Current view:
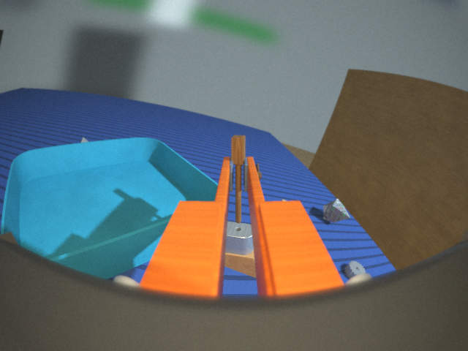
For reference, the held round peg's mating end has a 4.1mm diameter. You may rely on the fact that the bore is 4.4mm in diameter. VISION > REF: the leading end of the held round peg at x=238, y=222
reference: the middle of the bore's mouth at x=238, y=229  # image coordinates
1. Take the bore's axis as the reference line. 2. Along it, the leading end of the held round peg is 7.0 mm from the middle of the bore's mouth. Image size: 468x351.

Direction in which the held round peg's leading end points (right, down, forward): [0.01, 0.91, 0.41]
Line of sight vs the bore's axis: 53 deg
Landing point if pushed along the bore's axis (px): x=238, y=230
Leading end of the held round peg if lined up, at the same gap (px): x=238, y=221

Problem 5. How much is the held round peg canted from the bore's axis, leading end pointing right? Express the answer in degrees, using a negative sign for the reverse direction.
0

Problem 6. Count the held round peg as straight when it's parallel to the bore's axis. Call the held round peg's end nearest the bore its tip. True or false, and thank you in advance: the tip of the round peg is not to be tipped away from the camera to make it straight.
True

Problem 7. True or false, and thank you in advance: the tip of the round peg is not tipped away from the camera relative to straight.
False
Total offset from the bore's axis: 1.4 mm
